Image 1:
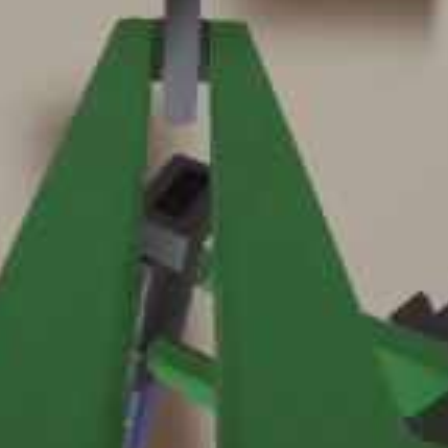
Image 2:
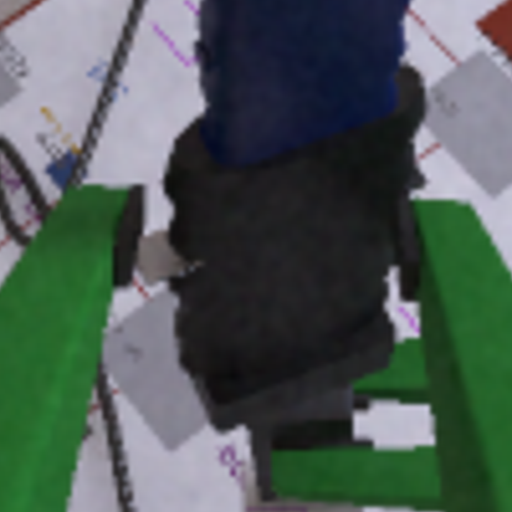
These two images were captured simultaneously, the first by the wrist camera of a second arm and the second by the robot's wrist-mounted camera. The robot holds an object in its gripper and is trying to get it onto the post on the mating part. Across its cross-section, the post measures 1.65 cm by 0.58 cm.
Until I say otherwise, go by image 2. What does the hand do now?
Tilt the object's rear end 4° left and 7° to the near side, pivoting on its leading end. Twist it 24° clockwise, as seen from its rear end. Shift the object 2 mm right and 1 mm to the far side. Then slide it straight on.
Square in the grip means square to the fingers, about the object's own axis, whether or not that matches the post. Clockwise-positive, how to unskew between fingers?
+26°
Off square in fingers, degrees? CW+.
-26°
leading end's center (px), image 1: [183, 192]
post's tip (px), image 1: [179, 101]
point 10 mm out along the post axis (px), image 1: [178, 143]
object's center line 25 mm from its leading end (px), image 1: [166, 278]
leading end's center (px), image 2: [283, 355]
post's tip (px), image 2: [299, 400]
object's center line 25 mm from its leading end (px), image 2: [290, 259]
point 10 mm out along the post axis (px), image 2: [298, 379]
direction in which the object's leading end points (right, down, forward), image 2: [-0.01, 0.55, 0.84]
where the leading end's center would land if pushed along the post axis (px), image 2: [287, 408]
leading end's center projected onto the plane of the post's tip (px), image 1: [186, 95]
